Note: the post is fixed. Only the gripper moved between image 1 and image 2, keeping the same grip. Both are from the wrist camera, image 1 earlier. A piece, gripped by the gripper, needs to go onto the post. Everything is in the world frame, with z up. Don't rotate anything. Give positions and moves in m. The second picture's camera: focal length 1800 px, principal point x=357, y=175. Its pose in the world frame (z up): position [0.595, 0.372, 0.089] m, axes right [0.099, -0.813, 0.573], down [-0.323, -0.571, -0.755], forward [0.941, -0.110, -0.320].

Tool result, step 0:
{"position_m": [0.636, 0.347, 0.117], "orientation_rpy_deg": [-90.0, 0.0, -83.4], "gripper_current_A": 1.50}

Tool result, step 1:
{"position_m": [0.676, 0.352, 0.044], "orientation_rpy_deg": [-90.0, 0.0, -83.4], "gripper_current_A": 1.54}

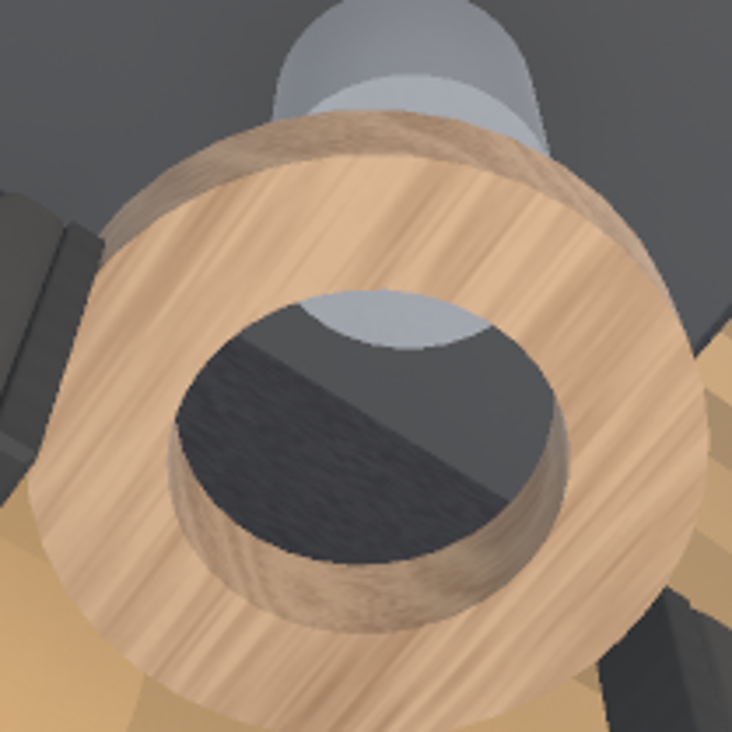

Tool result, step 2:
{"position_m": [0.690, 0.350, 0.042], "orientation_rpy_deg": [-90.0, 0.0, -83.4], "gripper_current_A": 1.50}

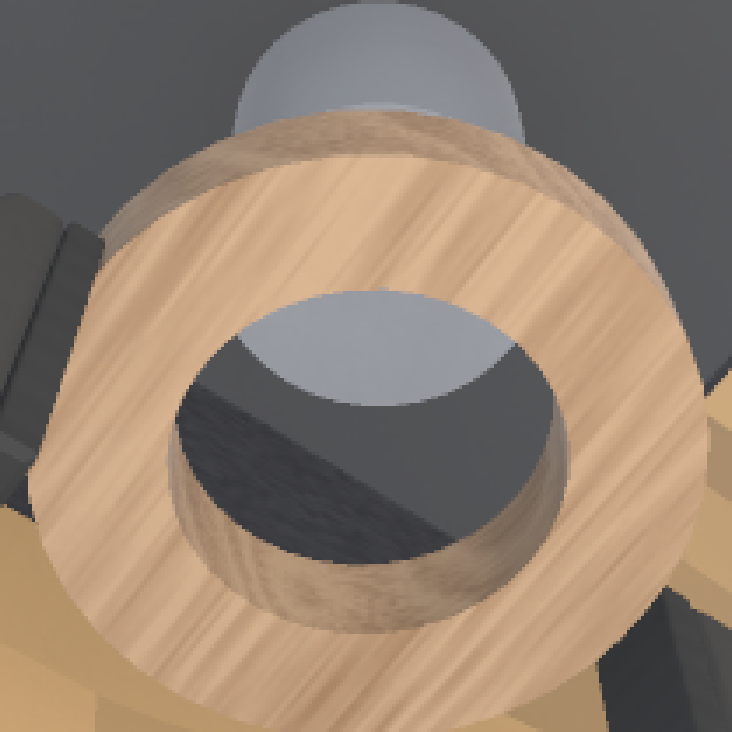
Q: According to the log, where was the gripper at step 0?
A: [0.636, 0.347, 0.117]

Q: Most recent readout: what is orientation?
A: [-90.0, 0.0, -83.4]
